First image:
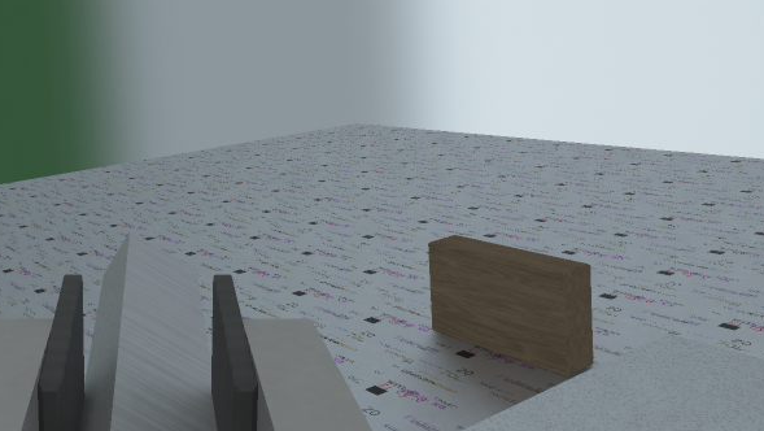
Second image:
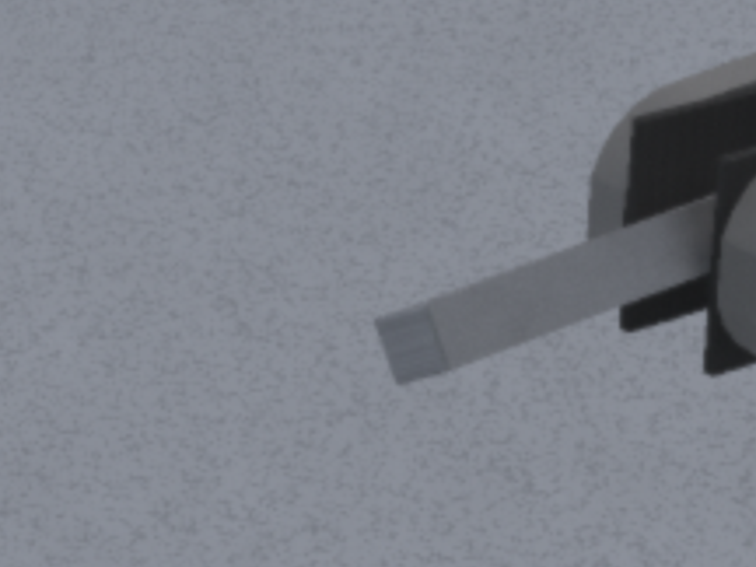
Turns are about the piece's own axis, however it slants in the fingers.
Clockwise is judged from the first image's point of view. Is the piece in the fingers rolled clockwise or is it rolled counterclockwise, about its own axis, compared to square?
clockwise
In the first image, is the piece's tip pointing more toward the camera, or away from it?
away
